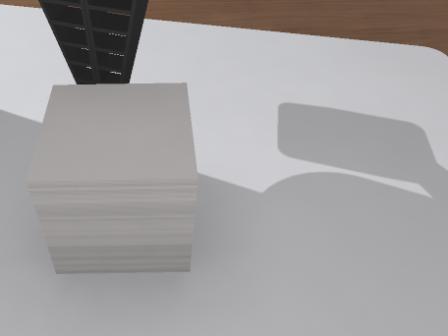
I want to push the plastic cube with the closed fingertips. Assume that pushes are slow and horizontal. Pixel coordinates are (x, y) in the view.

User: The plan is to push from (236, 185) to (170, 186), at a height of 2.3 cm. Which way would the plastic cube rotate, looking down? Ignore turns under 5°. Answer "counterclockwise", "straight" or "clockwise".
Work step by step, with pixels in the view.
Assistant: In the view, it goes mostly left.
The center of mass is at (121, 178). Projected to the push's height, it's at (122, 186).
The push's line passes through the center of mass.
Pushing left, through the center of mass, slides it with almost no turn.
Answer: straight
